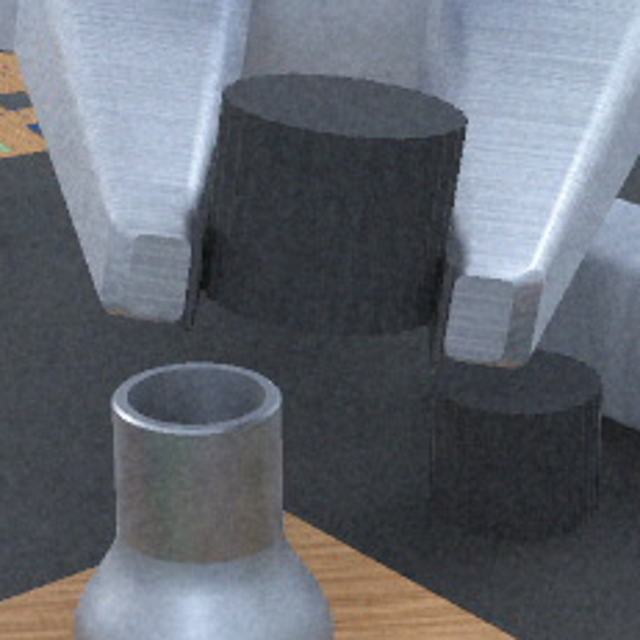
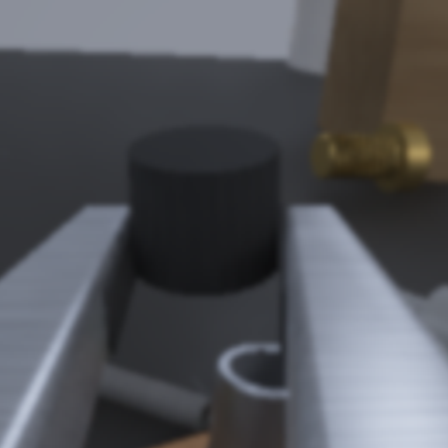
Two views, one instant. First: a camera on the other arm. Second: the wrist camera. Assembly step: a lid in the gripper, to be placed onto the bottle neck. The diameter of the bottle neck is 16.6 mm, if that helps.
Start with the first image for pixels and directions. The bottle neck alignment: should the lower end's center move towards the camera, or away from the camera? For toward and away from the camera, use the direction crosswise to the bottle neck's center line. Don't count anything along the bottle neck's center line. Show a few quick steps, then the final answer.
The first image: lower end at (316, 294), bottle neck at (196, 395)
The second image: lower end at (206, 264), bottle neck at (273, 369)
Let g be the gap along the axis, d the offset away from the first image's camera, and s the offset to the right in the first image
s ≈ 11.5 mm
In the first image it looks 9.2 mm out along the axis: 0.91 g + 0.42 d - 0.01 s = 9.2
In the second image it looks 14.0 mm out along the axis: 0.89 g - 0.45 d - 0.06 s = 14.0
Solving: g = 13.2 mm, d = -6.5 mm
So: away

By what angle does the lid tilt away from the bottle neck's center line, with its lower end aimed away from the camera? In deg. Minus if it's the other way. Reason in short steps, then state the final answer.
If it were straight, the lid would be seen about 68° from end-on
It's seen about 72° from end-on
Its upper end leans 72 - 68 = 4° away from the camera, so its lower end points towards the camera
So: -4

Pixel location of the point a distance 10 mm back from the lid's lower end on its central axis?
(331, 192)

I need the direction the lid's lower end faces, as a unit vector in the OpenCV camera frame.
[-0.07, 0.93, 0.36]

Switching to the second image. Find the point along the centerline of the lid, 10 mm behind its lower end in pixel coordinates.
(204, 201)

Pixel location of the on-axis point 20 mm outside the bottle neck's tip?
(292, 245)

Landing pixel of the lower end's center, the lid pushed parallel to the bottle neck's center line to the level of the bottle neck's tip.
(196, 342)

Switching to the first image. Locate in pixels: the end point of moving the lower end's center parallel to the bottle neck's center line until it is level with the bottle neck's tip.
(316, 421)

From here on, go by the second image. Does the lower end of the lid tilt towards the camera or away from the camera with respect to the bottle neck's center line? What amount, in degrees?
4 deg away

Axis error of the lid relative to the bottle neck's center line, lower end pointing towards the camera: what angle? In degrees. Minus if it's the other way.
-4

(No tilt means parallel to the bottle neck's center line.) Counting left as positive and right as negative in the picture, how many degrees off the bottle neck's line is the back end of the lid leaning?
8°
